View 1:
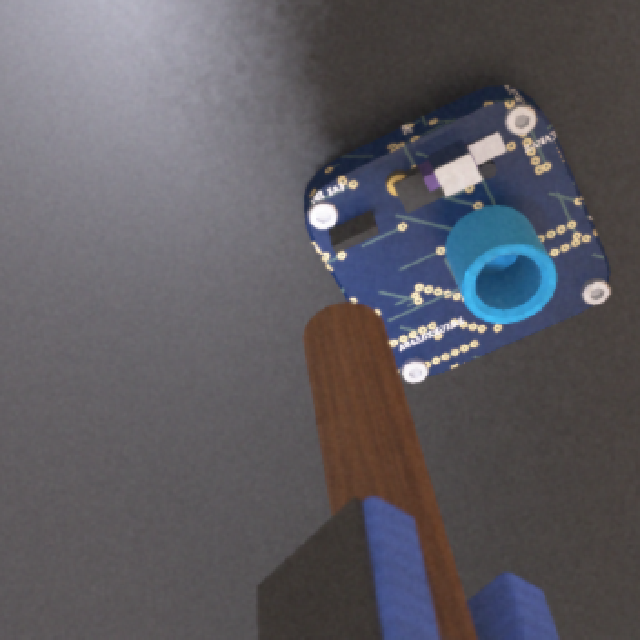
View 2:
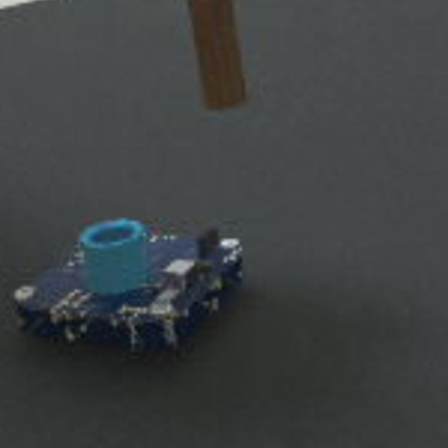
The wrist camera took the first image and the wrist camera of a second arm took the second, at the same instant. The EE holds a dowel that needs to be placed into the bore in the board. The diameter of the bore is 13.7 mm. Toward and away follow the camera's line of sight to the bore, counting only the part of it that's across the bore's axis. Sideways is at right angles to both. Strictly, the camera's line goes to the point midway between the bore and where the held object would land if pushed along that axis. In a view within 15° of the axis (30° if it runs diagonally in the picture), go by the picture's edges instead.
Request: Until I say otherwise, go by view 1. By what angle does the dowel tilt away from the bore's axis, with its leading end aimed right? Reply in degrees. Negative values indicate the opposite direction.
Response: -1
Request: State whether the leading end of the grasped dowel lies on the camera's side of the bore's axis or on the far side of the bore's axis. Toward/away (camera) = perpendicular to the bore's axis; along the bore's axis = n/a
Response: Camera's side
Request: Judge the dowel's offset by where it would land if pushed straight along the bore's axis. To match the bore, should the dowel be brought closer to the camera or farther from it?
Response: Farther
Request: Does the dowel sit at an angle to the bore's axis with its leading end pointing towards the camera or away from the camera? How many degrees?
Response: 2° towards
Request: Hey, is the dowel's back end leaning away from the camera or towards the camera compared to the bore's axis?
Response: Away
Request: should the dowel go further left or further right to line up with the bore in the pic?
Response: further right
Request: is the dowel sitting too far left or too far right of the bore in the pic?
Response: too far left
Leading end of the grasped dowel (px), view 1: (344, 335)
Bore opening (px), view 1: (509, 285)
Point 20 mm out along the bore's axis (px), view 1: (539, 345)
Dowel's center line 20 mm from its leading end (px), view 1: (364, 423)
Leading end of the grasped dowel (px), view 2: (226, 103)
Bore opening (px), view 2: (111, 232)
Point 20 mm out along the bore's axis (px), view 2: (102, 172)
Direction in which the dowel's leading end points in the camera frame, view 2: [0.13, 0.96, 0.24]
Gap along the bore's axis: 34.7 mm
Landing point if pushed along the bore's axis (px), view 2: (237, 205)
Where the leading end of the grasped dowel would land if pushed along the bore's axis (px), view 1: (324, 227)
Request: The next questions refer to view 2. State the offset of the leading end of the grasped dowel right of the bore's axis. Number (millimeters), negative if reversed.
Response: 40.7
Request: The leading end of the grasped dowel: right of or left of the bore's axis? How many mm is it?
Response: 40.7 mm right
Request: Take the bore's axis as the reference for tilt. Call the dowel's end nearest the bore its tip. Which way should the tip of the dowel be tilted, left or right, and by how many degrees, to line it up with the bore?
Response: Left, 2 degrees
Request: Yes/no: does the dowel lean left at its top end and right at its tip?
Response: yes
